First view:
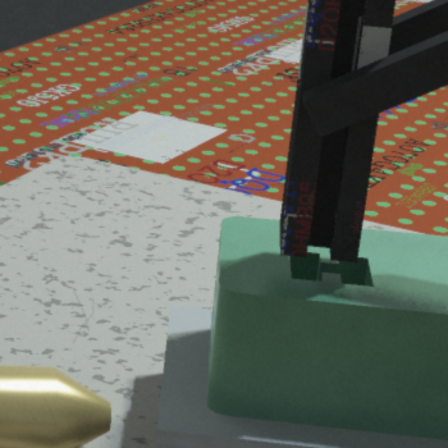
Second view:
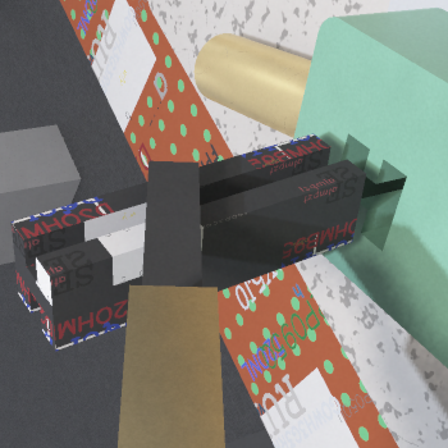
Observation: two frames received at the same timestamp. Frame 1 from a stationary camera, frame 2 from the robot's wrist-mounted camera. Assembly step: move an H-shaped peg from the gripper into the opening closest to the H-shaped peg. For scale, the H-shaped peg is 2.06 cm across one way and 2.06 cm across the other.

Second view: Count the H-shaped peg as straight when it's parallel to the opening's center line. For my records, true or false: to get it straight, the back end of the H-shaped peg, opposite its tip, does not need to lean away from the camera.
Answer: True
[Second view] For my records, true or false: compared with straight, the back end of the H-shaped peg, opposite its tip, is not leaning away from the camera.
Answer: False
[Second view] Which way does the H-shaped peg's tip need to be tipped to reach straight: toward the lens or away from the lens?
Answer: Away from the lens, by 4°.
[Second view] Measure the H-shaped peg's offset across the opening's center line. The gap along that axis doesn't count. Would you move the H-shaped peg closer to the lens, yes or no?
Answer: Yes
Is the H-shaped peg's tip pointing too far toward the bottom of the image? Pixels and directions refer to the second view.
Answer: No
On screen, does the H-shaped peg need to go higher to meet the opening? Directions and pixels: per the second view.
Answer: No
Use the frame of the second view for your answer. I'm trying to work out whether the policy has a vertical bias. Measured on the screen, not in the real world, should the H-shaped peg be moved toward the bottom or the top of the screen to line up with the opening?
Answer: Bottom
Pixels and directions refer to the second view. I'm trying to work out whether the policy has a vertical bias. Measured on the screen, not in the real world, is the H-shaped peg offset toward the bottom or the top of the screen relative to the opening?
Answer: Top
